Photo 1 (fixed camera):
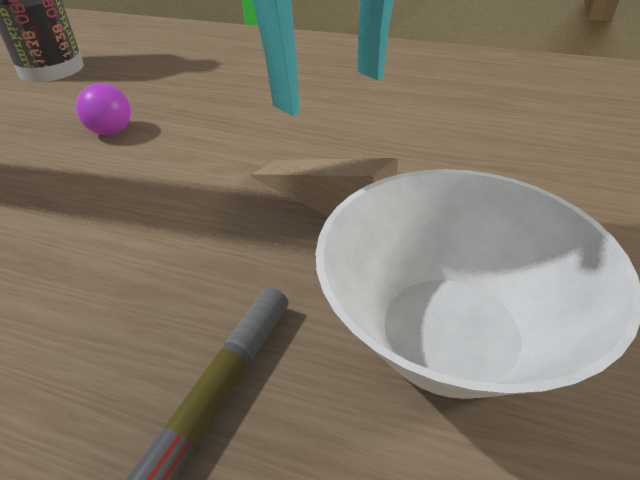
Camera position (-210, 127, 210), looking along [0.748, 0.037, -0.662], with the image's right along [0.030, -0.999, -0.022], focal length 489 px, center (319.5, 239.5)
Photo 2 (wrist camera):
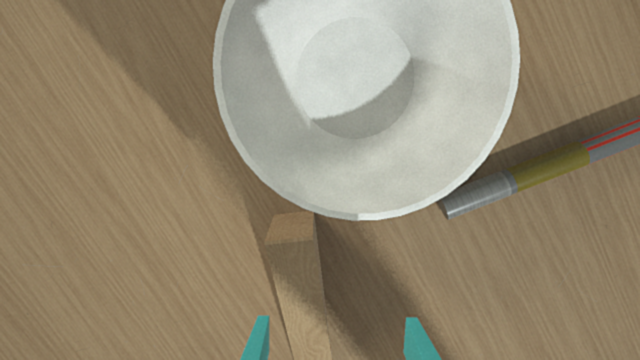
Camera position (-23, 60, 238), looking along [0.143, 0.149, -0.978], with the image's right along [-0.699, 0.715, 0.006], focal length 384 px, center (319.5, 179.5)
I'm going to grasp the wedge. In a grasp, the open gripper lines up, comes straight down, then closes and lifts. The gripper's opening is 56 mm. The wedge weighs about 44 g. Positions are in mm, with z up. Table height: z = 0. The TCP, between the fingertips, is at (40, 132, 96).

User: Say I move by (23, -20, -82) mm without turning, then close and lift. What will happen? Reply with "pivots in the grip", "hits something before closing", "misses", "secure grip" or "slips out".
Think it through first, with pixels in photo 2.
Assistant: Open fingertips: (237, 258) and (327, 259)
Their height above the table: 14 mm
Way in: clear.
The fingers overlap it by 27 mm from their tips.
Width at the pads: 28 mm
Once gripped, the pads press on it about 5° from head-on.
Weight: about 44 g
Center of mass: (300, 280), 13 mm horizontally from the middle of where it's gripped
The pads can hold that.
Answer: secure grip

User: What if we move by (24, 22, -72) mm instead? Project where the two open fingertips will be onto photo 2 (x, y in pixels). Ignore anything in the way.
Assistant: (283, 311) and (374, 312)
